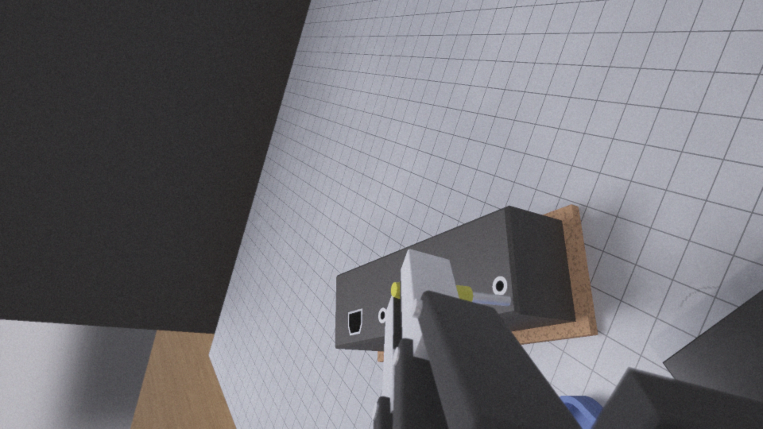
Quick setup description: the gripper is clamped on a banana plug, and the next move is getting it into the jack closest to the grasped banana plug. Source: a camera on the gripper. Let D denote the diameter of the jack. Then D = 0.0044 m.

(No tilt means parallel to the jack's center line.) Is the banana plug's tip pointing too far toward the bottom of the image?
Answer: No

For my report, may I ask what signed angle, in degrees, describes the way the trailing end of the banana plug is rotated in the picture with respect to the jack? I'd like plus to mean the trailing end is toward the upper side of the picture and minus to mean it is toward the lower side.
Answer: -2°

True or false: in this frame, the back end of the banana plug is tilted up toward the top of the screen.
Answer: False

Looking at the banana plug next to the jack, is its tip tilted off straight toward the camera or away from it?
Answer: Its tip is tilted off toward the camera.

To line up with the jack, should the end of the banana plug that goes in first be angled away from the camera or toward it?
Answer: away

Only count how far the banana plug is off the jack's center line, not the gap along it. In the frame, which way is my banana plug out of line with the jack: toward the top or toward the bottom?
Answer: bottom

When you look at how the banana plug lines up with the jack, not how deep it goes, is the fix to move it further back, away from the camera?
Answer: Yes

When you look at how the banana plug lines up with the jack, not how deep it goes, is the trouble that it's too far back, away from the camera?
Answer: No
